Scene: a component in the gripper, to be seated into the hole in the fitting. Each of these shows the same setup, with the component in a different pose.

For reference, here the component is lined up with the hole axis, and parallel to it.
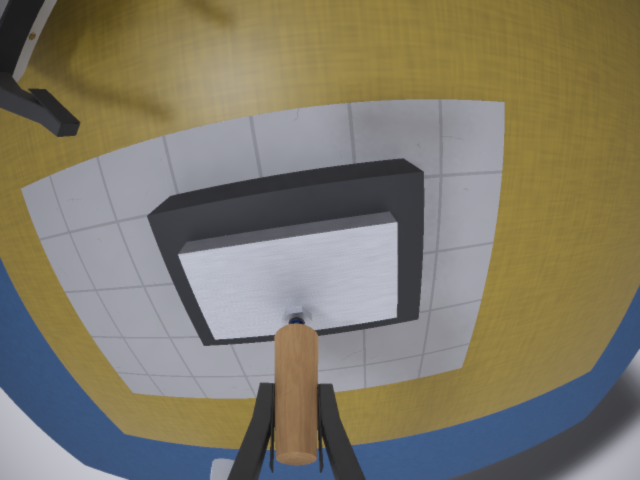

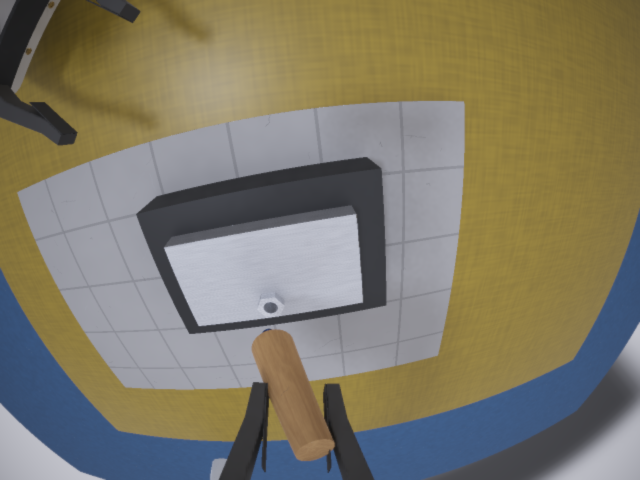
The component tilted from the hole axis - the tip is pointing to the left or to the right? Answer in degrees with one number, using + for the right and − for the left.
-13.7

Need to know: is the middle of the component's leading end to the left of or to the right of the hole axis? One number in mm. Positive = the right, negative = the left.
-1

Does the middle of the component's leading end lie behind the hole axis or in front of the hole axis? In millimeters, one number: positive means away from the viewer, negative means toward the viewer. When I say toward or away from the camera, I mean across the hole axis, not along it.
1
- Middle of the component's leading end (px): (268, 333)

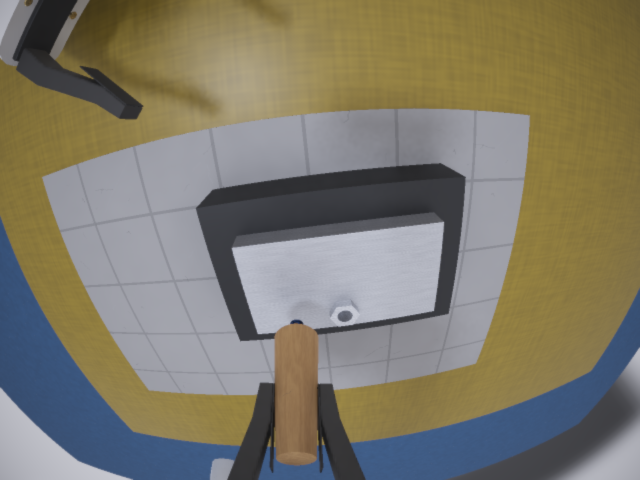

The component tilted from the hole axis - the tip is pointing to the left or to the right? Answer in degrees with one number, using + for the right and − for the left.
0.0

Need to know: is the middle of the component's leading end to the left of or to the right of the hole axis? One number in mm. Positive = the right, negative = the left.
-28

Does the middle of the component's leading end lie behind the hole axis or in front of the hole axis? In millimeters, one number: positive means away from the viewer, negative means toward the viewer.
-3
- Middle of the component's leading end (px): (296, 324)
